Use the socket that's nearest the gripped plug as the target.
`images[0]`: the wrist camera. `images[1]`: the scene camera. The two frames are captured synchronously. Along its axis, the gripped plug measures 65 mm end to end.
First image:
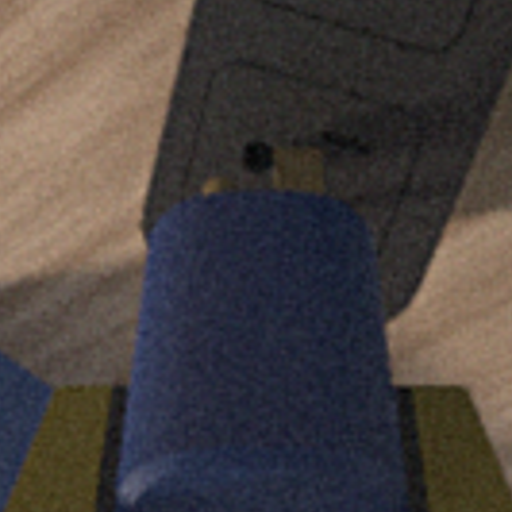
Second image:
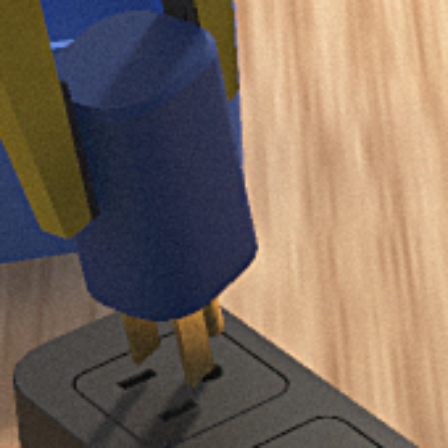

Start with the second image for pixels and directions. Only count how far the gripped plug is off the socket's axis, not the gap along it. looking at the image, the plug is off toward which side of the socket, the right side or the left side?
the right side

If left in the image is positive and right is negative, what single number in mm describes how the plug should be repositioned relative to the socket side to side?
+2.5 mm

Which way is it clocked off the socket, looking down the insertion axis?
Counterclockwise

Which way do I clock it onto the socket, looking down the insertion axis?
Clockwise

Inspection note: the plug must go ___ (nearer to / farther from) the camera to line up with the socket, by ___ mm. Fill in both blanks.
Nearer to, 4.3 mm

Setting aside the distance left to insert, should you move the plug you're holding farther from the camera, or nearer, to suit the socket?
Nearer

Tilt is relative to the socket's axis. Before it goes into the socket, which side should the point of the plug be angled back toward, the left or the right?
It should be angled back toward the left.

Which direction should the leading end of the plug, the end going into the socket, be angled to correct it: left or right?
left

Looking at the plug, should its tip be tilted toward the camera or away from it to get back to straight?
toward
